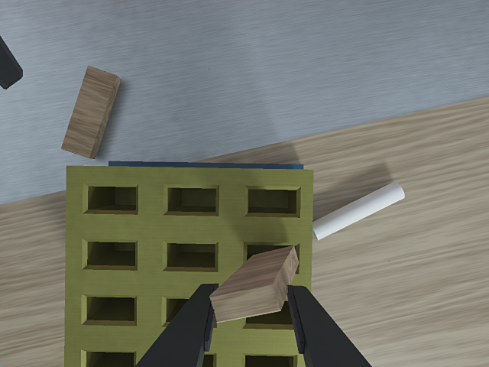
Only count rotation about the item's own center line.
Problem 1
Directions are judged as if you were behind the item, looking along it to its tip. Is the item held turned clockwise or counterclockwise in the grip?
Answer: counterclockwise

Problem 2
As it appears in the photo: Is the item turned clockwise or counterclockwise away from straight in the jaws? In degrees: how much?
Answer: 17.1° counterclockwise
